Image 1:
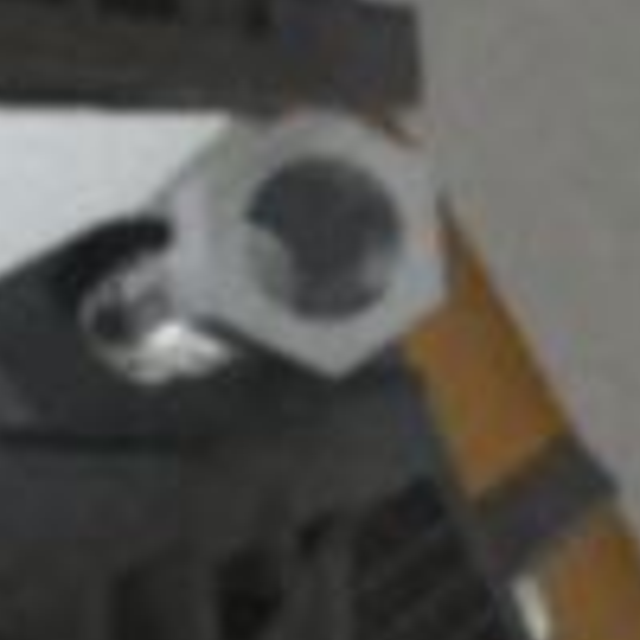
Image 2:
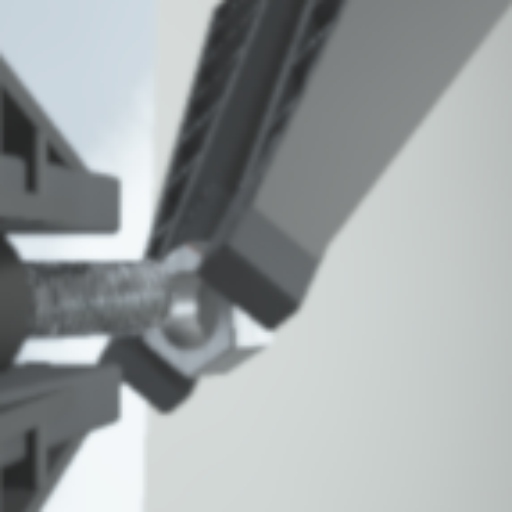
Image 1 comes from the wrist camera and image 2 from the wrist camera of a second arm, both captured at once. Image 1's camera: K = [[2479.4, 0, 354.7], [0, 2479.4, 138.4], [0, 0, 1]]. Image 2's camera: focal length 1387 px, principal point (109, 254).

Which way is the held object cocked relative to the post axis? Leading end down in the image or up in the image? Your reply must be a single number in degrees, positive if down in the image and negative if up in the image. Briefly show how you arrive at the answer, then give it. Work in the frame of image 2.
Leading end at (186, 310)
10 mm back along its center line: (242, 306)
If it were straight, that would be at (243, 308)
The difference has a component of 1.7 px up in the image
At about 8.82 px/mm, that's 1.7 / 8.82 = 0.2 mm
Its back end leans asin(0.2 / 10) = 1° that way, so its leading end points down in the image
Answer: 1

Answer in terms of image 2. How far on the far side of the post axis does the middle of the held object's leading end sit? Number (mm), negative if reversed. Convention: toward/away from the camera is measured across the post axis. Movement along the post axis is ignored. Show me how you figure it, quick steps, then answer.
Image 2: leading end at (186, 310), post at (147, 296)
Image 1: leading end at (288, 251), post at (235, 288)
Let g be the gap along the axis, d the offset away from image 2's camera, and s the offset downward in image 2
s ≈ 1.7 mm
In image 2 it looks 4.2 mm out along the axis: 0.67 g - 0.74 d + 0.01 s = 4.2
In image 1 it looks -1.0 mm across the axis (down is positive): -0.98 d - 0.21 s = -1.0
Solving: g = 7.0 mm, d = 0.7 mm
Answer: 0.7

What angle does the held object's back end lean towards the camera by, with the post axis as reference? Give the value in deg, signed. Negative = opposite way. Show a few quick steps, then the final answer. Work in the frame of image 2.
Leading end at (186, 310)
10 mm back along its center line: (242, 306)
If it were straight, that would be at (243, 308)
The difference has a component of 0.8 px farther from the camera
At about 6.9 px/mm, that's 0.8 / 6.9 = 0.1 mm
Its back end leans asin(0.1 / 10) = 1° that way, so its leading end points closer to the camera
Answer: -1
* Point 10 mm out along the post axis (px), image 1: (287, 271)
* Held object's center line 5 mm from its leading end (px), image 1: (314, 241)
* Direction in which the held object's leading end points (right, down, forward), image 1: [-0.30, 0.15, 0.94]
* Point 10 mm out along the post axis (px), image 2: (208, 294)
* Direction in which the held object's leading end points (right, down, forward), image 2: [-0.68, 0.02, -0.73]
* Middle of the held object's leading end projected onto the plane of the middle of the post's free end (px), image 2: (143, 312)
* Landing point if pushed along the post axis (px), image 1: (253, 264)
